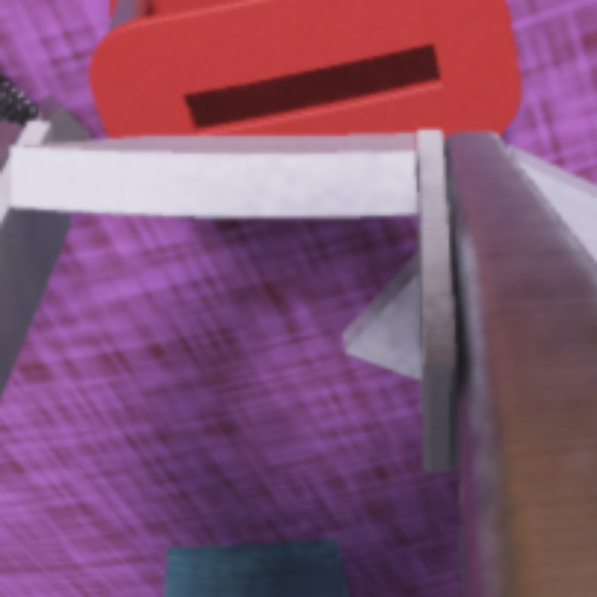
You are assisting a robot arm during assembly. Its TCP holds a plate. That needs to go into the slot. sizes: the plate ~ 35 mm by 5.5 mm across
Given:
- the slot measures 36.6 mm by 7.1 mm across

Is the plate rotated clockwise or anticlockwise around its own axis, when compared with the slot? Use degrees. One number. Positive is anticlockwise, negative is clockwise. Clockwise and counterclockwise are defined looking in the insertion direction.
-11
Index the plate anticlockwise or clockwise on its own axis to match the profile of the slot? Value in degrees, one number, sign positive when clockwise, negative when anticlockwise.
-11
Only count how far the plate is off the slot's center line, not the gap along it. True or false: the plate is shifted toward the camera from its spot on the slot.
False
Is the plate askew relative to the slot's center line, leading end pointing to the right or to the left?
right
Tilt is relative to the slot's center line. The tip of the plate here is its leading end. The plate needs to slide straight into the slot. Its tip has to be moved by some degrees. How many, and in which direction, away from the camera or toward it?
33 degrees, toward the camera.
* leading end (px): (283, 156)
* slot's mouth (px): (313, 92)
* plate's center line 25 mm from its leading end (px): (256, 166)
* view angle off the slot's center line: 32 deg
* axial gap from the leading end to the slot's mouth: 13.3 mm
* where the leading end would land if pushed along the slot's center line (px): (282, 103)
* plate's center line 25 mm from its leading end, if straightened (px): (286, 279)
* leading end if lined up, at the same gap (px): (316, 144)
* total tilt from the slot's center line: 34 deg
